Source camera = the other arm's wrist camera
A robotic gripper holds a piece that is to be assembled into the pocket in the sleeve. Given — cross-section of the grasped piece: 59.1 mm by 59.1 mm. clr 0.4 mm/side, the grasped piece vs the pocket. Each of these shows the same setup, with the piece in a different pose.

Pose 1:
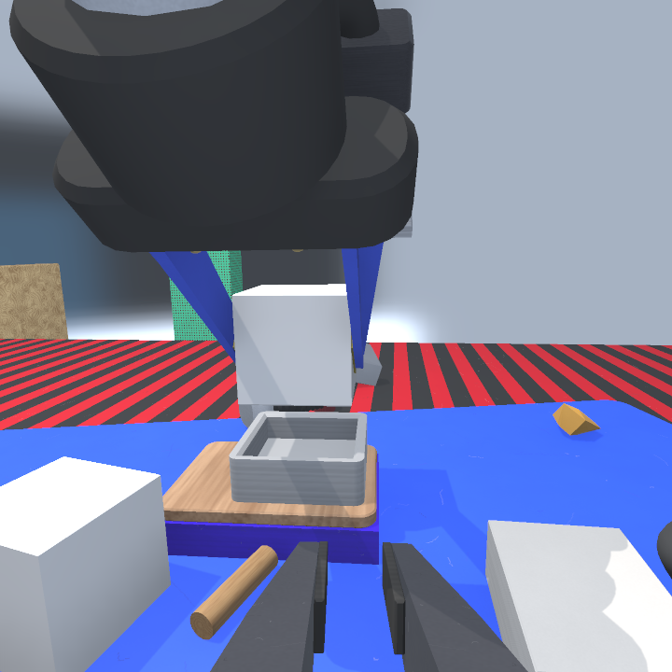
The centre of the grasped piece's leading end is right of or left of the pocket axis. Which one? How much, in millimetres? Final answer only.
Left, 0.1 mm
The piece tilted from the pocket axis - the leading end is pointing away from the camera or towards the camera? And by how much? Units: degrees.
0.0 degrees
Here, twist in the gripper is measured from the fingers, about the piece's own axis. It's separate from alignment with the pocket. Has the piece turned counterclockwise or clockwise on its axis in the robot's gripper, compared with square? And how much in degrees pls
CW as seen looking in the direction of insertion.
0.0 degrees
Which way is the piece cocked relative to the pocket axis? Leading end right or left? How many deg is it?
0.0 degrees
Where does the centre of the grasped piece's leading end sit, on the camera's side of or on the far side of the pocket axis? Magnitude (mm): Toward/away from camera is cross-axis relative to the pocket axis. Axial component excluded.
0.0 mm
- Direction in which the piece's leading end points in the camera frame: [0.02, 0.98, 0.19]

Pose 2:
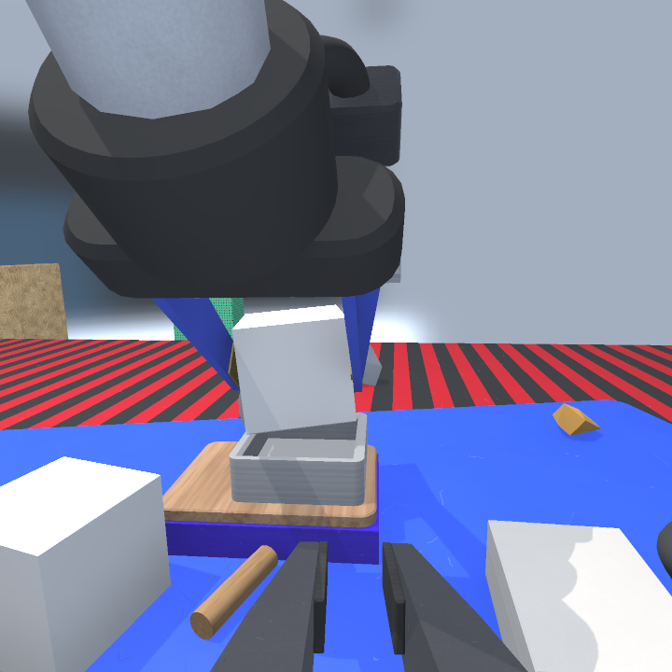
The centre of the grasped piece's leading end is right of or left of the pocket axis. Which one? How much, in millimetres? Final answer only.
Left, 1.9 mm
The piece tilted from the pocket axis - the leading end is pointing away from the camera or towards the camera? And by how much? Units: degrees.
Towards, 1.0 degrees
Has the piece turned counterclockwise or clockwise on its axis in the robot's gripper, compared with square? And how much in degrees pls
Counterclockwise, 10.2 degrees
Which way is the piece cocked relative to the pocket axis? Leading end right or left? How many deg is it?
Right, 4.4 degrees
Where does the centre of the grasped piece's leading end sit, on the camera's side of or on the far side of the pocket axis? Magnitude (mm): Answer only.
Far side, 6.6 mm
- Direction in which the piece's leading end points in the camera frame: [0.09, 0.98, 0.18]

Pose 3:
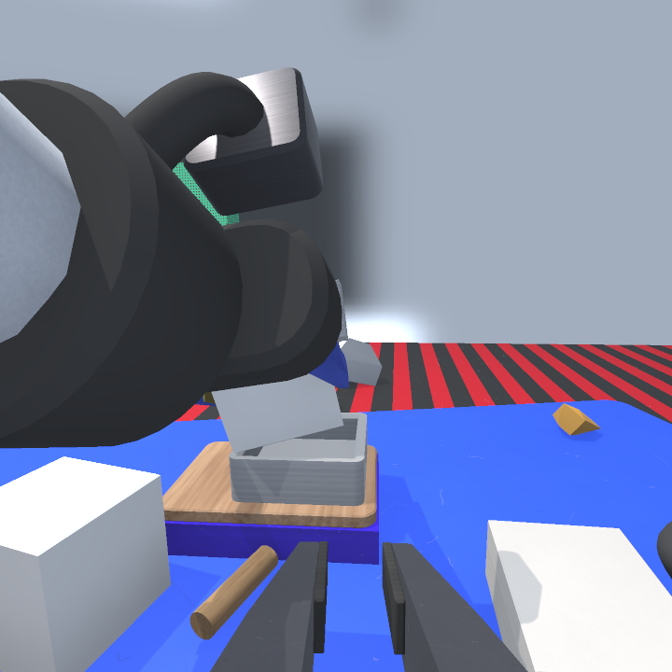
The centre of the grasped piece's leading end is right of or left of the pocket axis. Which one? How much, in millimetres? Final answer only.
Left, 10.0 mm
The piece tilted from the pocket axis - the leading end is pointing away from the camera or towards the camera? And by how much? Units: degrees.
Away, 12.5 degrees
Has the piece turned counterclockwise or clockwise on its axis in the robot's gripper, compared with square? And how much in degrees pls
Counterclockwise, 11.8 degrees
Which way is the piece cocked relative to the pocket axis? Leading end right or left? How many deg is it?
Right, 11.7 degrees
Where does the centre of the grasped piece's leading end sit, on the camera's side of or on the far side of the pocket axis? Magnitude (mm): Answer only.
Far side, 1.1 mm
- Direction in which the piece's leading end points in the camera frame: [0.20, 0.89, 0.40]

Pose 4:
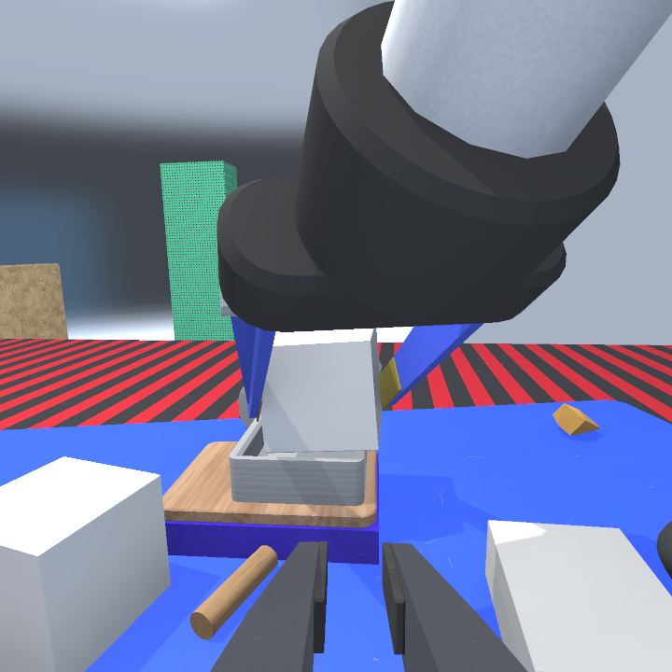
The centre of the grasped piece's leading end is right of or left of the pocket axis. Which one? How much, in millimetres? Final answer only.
Right, 14.1 mm
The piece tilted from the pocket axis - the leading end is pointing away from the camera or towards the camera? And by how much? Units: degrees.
Towards, 0.5 degrees
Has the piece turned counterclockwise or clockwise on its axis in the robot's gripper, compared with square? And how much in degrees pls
Clockwise, 22.5 degrees
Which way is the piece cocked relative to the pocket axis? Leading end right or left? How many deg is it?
Right, 3.9 degrees
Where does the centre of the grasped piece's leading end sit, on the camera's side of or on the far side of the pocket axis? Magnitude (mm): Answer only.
Camera's side, 5.7 mm
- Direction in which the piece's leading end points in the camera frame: [0.09, 0.98, 0.18]

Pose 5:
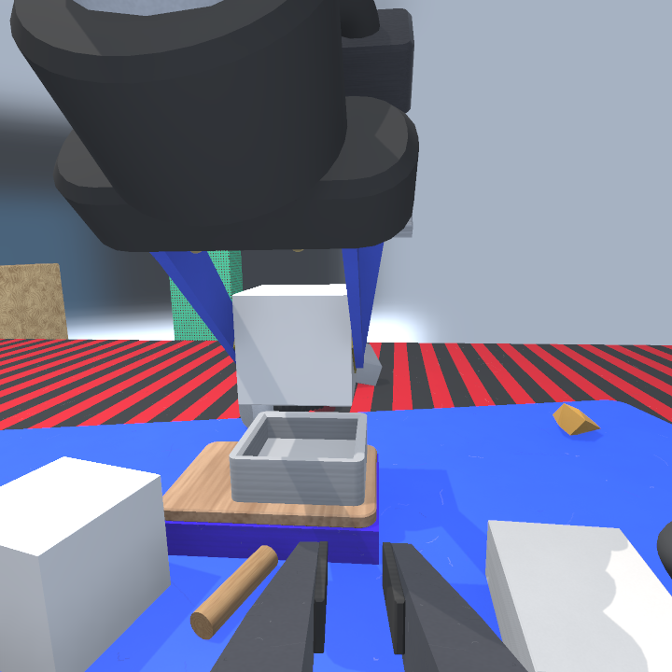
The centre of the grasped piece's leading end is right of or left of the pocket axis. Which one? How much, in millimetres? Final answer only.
0.0 mm
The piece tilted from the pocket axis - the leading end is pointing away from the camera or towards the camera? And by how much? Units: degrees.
0.0 degrees
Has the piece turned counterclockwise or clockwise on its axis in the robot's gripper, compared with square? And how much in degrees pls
0.0 degrees
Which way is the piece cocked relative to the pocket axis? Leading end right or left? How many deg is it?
0.0 degrees
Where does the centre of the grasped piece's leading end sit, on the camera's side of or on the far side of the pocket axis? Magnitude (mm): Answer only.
0.0 mm
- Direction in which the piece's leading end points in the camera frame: [0.02, 0.98, 0.19]

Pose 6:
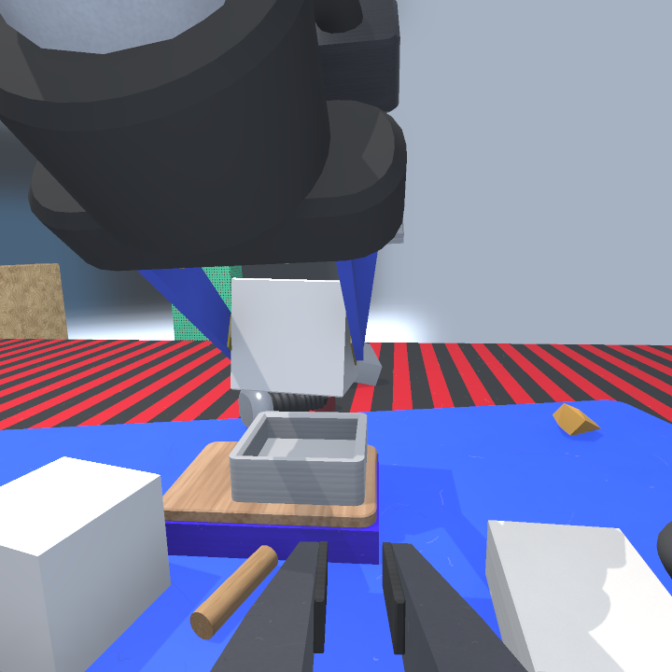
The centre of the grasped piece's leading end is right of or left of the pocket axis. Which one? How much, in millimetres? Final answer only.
Left, 1.8 mm
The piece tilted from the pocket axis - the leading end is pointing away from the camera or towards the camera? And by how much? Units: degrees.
Towards, 5.1 degrees
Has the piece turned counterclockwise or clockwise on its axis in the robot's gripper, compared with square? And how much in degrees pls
Clockwise, 4.8 degrees
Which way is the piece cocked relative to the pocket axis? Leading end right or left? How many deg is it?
Left, 3.1 degrees
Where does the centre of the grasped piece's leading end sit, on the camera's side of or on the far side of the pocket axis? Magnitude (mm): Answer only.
Camera's side, 2.1 mm
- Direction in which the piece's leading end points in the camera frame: [-0.03, 0.99, 0.10]

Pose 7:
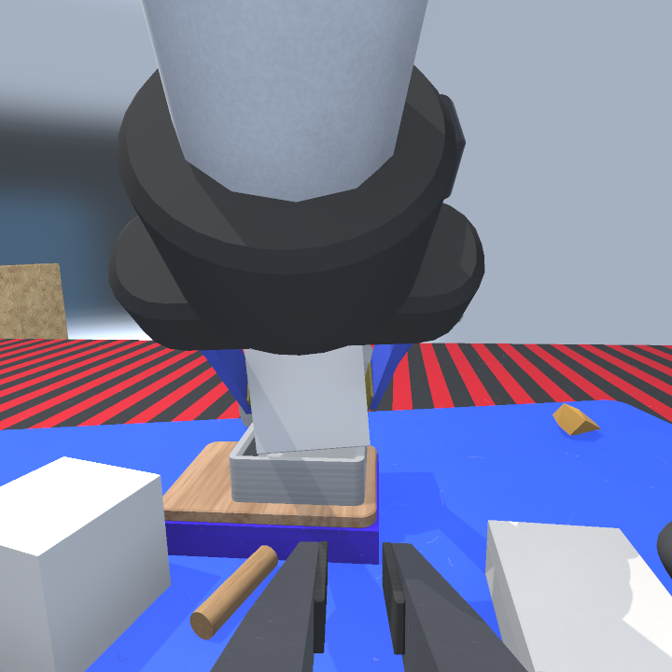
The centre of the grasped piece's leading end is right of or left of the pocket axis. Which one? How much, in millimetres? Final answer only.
Right, 7.0 mm
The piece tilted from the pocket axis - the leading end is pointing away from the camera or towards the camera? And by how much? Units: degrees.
Towards, 1.6 degrees
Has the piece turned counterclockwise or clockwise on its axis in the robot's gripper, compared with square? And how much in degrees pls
Clockwise, 3.8 degrees
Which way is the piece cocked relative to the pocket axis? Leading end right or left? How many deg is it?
Right, 4.0 degrees
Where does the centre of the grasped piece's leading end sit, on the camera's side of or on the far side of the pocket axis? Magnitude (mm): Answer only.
Camera's side, 2.8 mm
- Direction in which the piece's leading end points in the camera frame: [0.09, 0.98, 0.16]

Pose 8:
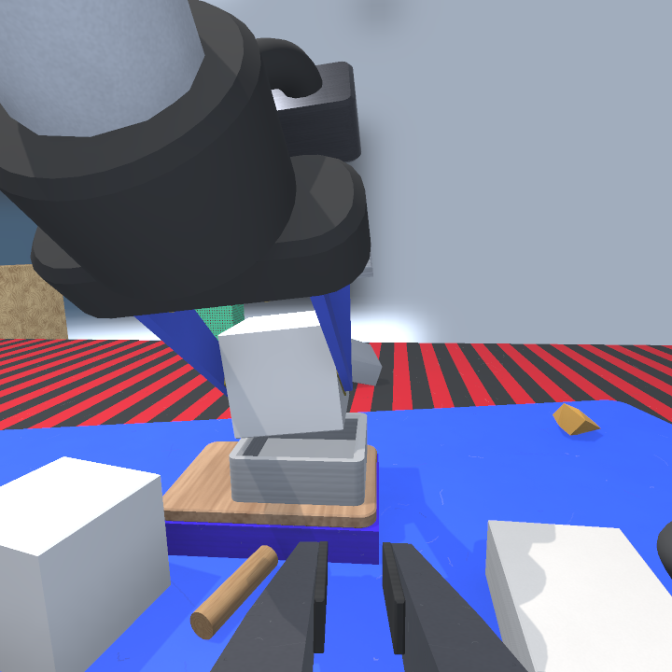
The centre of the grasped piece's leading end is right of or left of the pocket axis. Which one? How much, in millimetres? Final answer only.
Left, 4.0 mm
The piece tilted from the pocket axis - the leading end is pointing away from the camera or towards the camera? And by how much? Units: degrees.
Towards, 0.8 degrees
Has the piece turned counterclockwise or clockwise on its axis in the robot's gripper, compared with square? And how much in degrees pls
0.0 degrees
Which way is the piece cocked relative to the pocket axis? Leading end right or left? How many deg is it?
Right, 5.7 degrees
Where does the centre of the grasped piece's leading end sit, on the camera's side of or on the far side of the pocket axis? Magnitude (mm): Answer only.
Far side, 5.7 mm
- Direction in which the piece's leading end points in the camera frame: [0.12, 0.98, 0.18]
